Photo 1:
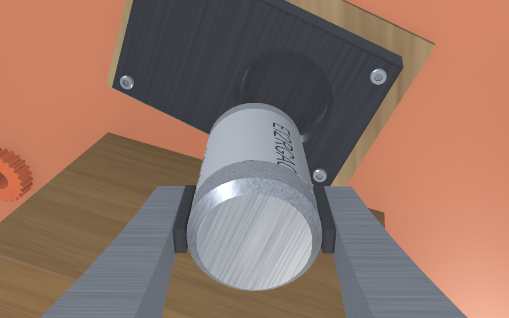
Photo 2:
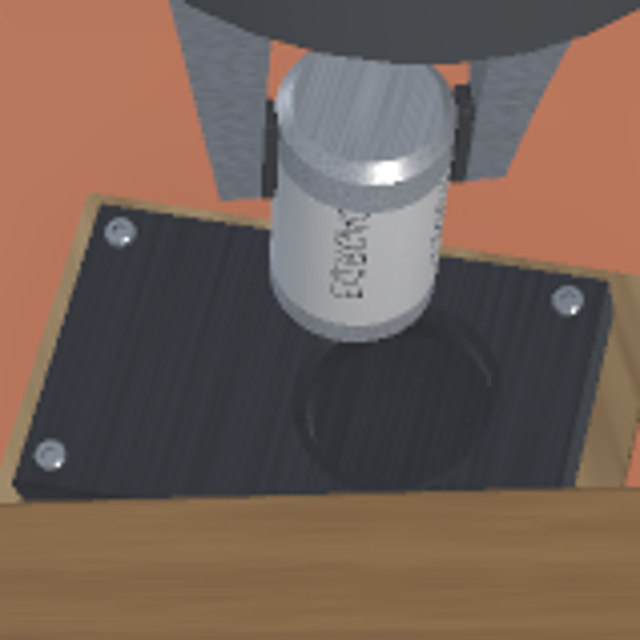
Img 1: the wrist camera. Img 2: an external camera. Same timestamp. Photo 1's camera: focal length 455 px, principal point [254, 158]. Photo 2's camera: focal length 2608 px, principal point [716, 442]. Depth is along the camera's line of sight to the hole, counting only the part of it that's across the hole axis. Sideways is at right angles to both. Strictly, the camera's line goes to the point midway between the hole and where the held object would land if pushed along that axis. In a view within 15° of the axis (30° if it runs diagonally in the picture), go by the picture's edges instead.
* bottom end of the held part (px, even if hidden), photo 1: [254, 144]
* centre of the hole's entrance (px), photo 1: [281, 99]
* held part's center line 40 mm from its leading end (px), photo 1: [254, 230]
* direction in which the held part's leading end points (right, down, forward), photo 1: [0.00, -0.42, 0.91]
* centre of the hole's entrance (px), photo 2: [397, 396]
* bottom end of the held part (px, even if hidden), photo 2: [352, 279]
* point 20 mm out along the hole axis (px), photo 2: [377, 343]
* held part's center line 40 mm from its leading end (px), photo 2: [366, 120]
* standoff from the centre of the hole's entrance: 38.6 mm
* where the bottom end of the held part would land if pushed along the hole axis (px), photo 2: [392, 386]
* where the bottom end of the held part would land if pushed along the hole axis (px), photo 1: [280, 93]
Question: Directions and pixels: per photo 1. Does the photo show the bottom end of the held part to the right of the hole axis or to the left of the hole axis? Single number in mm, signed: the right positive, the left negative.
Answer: -1.2
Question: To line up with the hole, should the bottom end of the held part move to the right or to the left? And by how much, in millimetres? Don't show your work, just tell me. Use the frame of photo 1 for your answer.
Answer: right, 1.2 mm
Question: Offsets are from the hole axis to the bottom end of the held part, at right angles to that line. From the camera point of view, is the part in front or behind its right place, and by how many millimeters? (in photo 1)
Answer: In front, 1.6 mm
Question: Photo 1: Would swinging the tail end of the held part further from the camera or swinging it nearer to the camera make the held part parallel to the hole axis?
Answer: further
